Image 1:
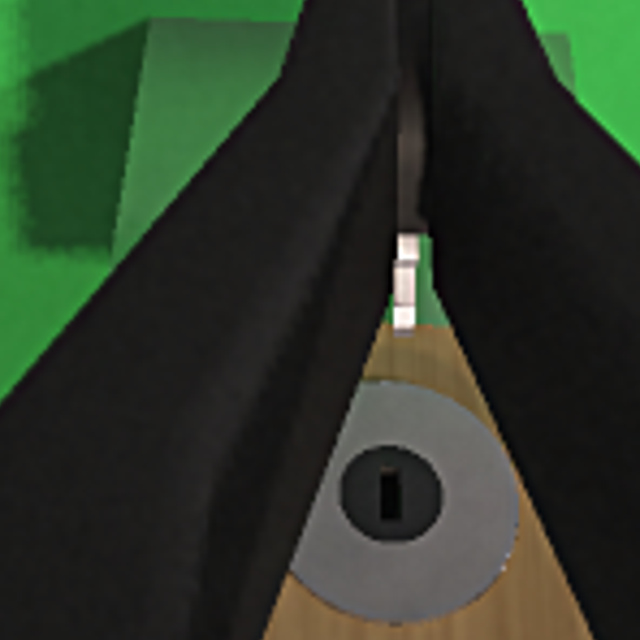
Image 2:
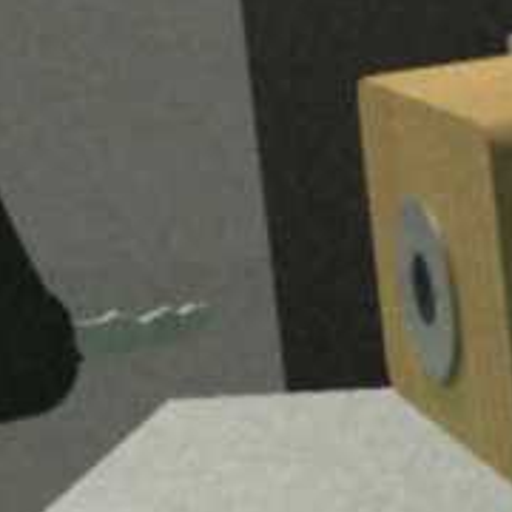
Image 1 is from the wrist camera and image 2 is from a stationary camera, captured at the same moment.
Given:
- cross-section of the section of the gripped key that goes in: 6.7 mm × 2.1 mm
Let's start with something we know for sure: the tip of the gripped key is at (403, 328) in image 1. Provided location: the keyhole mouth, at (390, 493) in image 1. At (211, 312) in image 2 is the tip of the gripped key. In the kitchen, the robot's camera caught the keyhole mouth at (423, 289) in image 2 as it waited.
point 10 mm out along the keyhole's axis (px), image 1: (394, 446)
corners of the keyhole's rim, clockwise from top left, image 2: (418, 266), (423, 269), (427, 311), (423, 308)
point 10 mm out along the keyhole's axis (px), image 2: (366, 299)
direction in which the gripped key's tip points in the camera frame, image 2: [0.92, -0.15, 0.36]
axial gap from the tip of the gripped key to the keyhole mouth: 36.1 mm
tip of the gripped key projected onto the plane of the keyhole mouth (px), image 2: (422, 274)
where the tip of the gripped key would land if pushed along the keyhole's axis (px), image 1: (387, 513)
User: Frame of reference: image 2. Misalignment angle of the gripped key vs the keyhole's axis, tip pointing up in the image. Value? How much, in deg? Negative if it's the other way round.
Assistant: +1
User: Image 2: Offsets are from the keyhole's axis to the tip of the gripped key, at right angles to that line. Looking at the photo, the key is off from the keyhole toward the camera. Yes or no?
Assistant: Yes
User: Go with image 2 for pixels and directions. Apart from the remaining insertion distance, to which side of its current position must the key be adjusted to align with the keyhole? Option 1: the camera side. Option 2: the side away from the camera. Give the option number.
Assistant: 2
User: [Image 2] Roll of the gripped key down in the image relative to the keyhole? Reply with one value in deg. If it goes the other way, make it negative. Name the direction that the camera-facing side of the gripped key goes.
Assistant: 0
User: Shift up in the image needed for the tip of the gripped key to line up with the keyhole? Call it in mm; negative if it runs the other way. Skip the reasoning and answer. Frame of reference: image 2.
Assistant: -2.4
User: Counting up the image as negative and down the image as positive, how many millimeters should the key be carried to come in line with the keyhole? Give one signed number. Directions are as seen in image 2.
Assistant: +2.4 mm
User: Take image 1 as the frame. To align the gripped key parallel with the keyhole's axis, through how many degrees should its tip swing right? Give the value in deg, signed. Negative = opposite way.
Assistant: -2
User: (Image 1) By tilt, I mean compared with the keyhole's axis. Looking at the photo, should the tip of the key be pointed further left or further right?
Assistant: It should be pointed further left.
